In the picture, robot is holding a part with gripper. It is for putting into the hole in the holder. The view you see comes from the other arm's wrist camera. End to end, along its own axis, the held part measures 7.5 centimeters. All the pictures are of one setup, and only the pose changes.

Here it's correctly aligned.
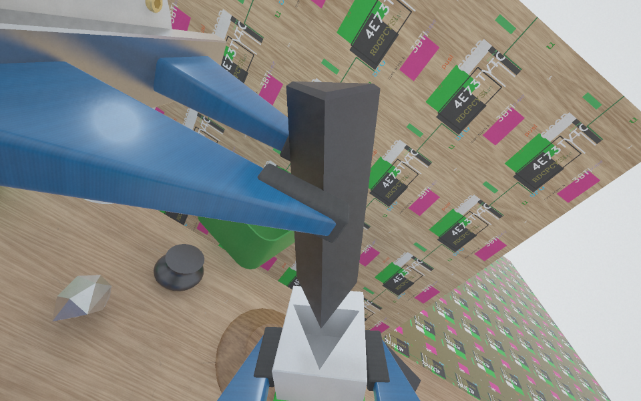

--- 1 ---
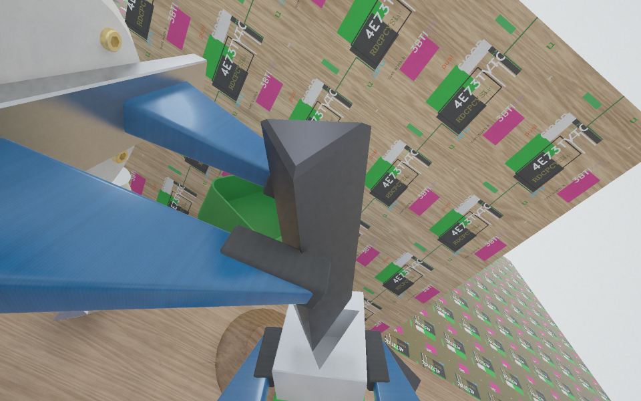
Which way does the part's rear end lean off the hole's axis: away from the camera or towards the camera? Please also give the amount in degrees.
Towards, 10 degrees
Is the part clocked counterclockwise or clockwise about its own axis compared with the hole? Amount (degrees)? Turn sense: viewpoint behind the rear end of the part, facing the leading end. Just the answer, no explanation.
Clockwise, 2 degrees
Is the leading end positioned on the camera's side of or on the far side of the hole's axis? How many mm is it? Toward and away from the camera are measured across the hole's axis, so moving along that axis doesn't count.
Camera's side, 3 mm
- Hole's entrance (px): x=324, y=325
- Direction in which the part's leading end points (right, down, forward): [0.02, 0.76, 0.65]

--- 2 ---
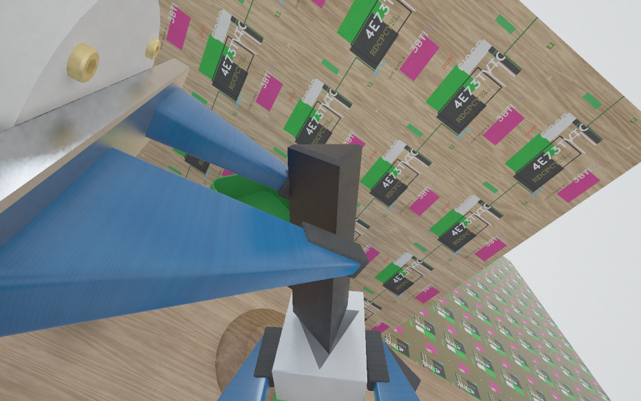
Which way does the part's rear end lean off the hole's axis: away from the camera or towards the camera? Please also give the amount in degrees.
Away, 6 degrees
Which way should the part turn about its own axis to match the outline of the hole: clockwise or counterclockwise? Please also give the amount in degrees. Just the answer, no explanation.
Clockwise, 15 degrees
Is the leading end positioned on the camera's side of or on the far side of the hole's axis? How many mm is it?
0 mm
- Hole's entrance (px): x=324, y=325
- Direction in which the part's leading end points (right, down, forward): [-0.03, 0.90, 0.43]

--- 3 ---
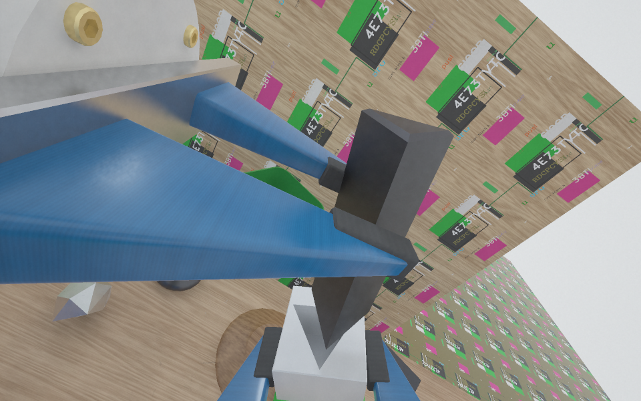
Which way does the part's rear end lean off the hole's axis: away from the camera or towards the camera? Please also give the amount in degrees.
Away, 1 degree
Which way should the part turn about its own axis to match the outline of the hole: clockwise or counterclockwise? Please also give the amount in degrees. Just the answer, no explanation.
Counterclockwise, 10 degrees
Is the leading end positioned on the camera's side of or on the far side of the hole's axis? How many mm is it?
Camera's side, 4 mm
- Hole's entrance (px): x=324, y=325
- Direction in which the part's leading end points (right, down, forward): [-0.21, 0.84, 0.50]
